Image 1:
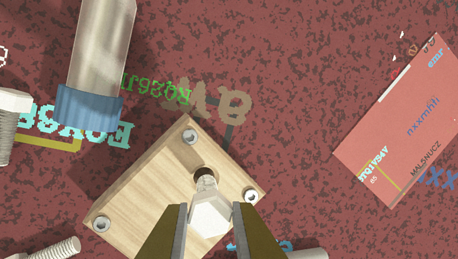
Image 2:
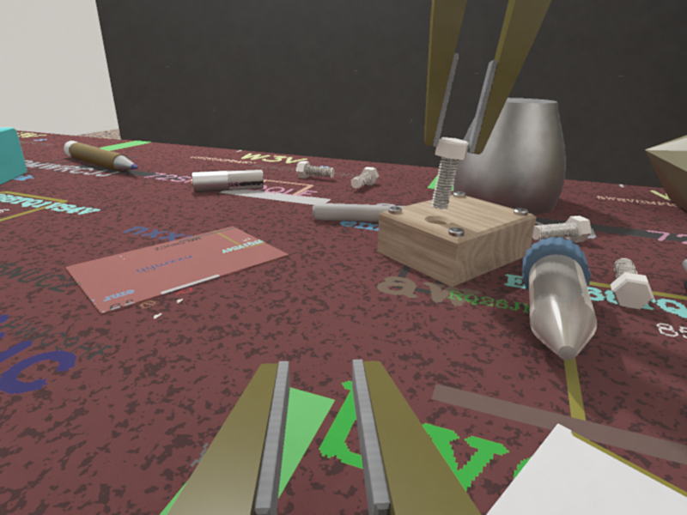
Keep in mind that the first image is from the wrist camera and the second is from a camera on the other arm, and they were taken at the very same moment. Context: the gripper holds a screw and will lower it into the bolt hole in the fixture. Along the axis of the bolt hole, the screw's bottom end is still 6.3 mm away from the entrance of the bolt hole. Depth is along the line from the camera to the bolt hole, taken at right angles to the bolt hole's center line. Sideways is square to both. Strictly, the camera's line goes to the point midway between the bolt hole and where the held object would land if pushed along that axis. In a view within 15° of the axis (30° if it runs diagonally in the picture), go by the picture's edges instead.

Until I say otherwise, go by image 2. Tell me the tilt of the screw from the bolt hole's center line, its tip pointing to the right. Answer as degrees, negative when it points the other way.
-6
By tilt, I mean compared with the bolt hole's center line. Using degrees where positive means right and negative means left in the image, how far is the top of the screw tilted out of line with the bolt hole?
6°
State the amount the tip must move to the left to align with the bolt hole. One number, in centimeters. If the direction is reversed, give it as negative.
0.0
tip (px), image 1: (206, 183)
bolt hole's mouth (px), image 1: (204, 178)
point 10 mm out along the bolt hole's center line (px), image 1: (208, 186)
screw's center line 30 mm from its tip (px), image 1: (210, 218)
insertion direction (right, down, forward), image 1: [-0.20, -0.17, 0.97]
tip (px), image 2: (439, 207)
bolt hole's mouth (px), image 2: (438, 219)
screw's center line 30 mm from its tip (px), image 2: (453, 141)
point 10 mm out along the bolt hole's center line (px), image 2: (440, 199)
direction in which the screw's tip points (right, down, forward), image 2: [-0.12, 0.91, 0.40]
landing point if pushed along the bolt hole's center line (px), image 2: (438, 219)
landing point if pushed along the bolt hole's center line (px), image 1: (204, 178)
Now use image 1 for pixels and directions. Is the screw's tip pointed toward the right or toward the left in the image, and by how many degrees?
Toward the right, 6°
